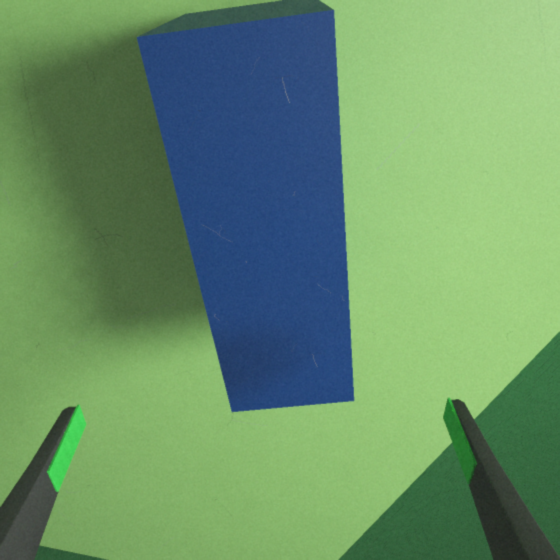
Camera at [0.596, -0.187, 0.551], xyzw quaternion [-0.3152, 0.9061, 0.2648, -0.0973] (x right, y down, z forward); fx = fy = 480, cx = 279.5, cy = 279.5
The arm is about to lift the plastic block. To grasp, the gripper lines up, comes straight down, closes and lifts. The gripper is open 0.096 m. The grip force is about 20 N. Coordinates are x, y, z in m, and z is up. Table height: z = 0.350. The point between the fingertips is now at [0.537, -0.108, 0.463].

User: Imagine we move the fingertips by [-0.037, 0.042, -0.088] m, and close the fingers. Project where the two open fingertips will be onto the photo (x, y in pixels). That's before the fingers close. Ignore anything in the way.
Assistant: [175, 353] and [374, 349]

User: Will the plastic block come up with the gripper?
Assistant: No

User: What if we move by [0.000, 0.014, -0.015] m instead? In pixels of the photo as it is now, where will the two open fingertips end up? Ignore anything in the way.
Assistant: [78, 401] and [393, 395]
